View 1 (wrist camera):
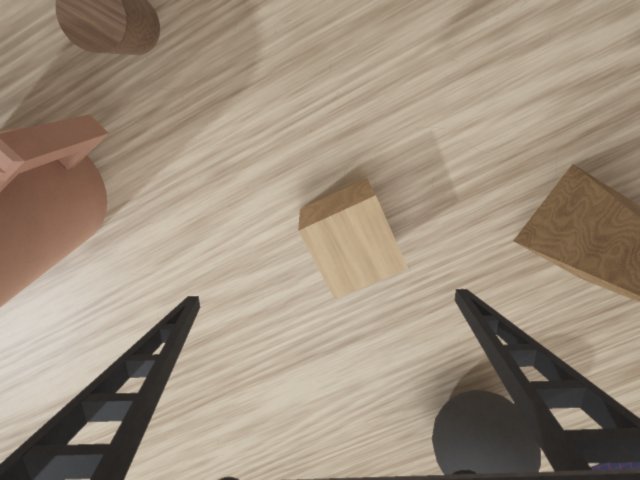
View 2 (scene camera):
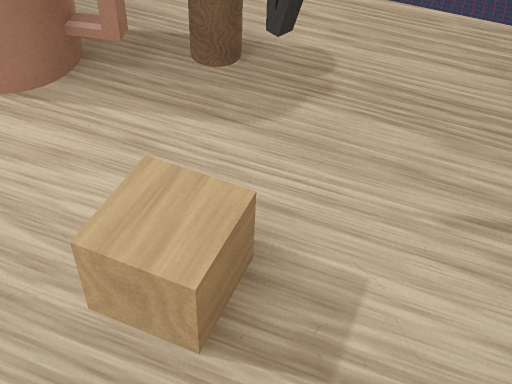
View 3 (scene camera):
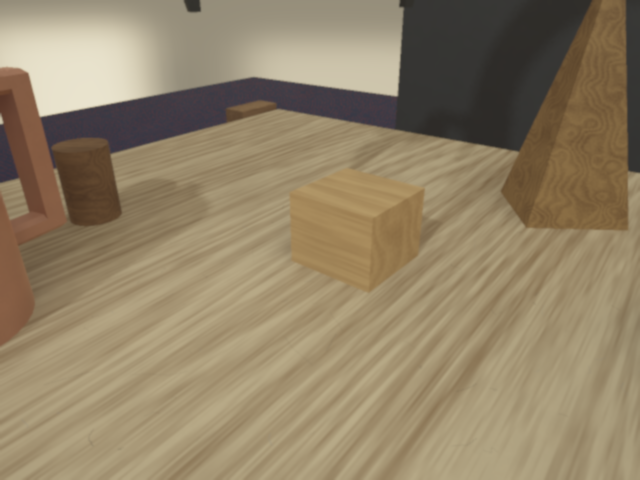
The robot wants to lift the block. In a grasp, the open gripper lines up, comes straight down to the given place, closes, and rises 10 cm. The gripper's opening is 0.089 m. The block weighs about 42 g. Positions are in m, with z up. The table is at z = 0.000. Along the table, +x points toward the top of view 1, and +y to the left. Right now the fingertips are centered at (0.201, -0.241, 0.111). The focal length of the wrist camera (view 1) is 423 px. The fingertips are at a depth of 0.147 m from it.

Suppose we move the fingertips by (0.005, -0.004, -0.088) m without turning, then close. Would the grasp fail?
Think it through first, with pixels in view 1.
Open fingertips: (246, 209) and (412, 205)
Their height above the table: 0.023 m
Way in: clear.
The fingers overlap it by 0.013 m from their tips.
They meet a corner or a slope.
That's too steep for friction to hold.
Answer: Yes.
